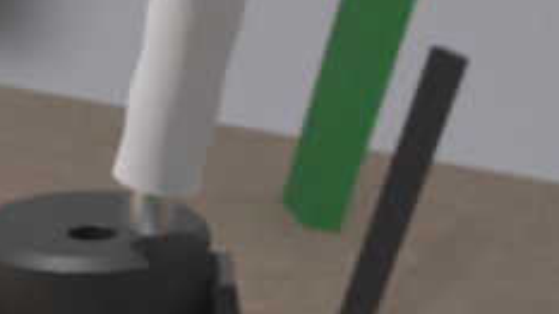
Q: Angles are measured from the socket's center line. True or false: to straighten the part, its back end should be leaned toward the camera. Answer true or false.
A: false

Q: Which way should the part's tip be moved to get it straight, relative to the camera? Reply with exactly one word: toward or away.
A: toward

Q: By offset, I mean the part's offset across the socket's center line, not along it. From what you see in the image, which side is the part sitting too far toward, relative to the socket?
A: The right

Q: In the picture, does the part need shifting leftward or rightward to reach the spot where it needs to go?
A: It needs shifting leftward.

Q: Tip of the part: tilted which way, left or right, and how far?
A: 12° to the left

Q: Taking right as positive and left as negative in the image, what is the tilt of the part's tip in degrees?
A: -12°

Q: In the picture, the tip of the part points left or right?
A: left

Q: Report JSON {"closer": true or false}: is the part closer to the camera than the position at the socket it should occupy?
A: {"closer": true}
